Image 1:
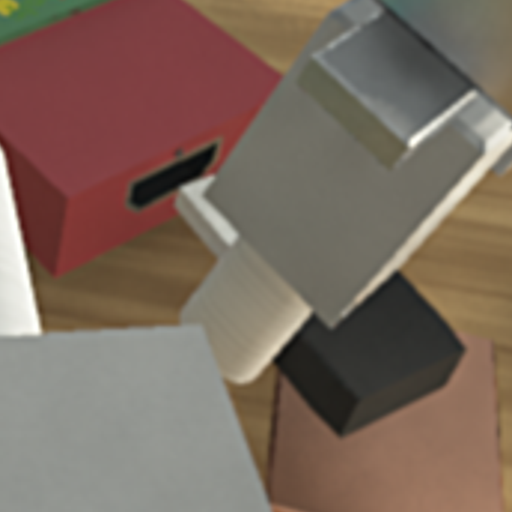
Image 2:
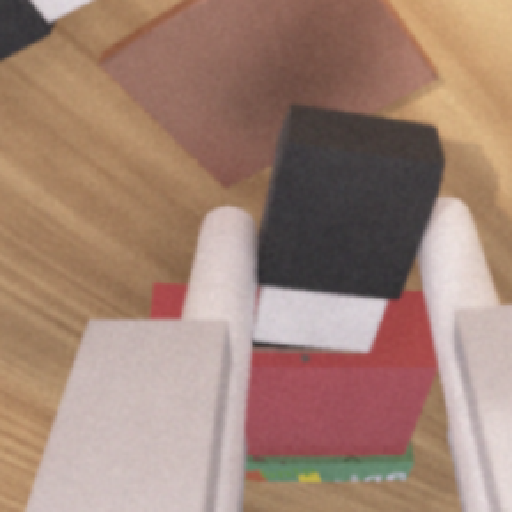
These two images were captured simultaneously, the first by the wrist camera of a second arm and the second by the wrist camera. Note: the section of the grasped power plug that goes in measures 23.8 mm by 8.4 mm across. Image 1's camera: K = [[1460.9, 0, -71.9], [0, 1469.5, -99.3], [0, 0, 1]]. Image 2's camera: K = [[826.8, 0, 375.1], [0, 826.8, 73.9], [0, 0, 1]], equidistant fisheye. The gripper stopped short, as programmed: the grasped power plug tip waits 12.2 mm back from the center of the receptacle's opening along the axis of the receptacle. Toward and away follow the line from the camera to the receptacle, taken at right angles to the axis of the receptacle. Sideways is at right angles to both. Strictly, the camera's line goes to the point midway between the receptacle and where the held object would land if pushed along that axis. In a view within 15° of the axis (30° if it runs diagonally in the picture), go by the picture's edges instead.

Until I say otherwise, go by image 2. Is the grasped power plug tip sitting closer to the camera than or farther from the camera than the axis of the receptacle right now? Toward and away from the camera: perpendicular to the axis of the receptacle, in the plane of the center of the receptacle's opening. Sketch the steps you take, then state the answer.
Image 2: tip at (310, 331), receptacle at (303, 332)
Image 1: tip at (221, 184), receptacle at (172, 177)
Let g be the gap along the axis, d the offset away from image 2's camera, and s the offset to the right in image 2
s ≈ 1.5 mm
In image 2 it looks 0.4 mm out along the axis: 0.58 g + 0.81 d - 0.01 s = 0.4
In image 1 it looks 7.8 mm out along the axis: 0.89 g + 0.3 d - 0.36 s = 7.8
Solving: g = 12.1 mm, d = -8.2 mm
Final answer: closer
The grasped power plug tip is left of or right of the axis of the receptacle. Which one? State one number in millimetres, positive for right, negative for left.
1.5
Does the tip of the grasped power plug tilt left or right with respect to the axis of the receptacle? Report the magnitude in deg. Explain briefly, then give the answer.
Tip at (310, 331)
50 mm back along its center line: (364, 140)
If it were straight, that would be at (338, 155)
The difference has a component of 23.9 px right
At about 6.0 px/mm, that's 23.9 / 6.0 = 4.0 mm
Its back end leans asin(4.0 / 50) = 5° that way, so its tip points left
Final answer: left, 5°
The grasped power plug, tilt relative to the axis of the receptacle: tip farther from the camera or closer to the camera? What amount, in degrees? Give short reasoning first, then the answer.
Tip at (310, 331)
50 mm back along its center line: (364, 140)
If it were straight, that would be at (338, 155)
The difference has a component of 20.8 px farther from the camera
At about 3.95 px/mm, that's 20.8 / 3.95 = 5.3 mm
Its back end leans asin(5.3 / 50) = 6° that way, so its tip points closer to the camera
Final answer: closer, 6°
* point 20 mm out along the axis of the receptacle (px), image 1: (242, 239)
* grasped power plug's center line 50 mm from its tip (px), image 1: (398, 386)
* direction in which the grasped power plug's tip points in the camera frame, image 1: [-0.49, -0.58, 0.66]
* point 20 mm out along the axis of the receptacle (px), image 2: (311, 277)
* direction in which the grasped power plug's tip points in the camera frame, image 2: [-0.23, 0.84, 0.49]
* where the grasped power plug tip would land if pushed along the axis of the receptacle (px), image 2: (305, 363)
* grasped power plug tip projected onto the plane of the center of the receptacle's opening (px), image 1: (179, 147)
